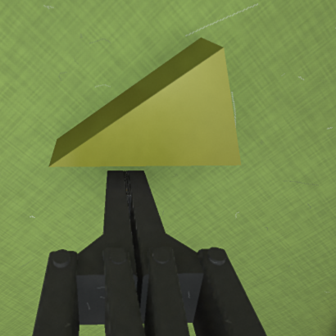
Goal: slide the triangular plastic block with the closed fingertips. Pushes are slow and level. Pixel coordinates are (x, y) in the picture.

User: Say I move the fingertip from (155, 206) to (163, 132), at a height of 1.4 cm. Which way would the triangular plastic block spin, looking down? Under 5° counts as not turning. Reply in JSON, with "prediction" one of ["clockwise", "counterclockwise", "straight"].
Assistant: {"prediction": "straight"}

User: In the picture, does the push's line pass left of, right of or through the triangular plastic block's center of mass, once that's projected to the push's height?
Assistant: Through it

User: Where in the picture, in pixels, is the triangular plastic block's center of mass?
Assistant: (162, 118)

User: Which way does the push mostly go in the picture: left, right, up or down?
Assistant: up
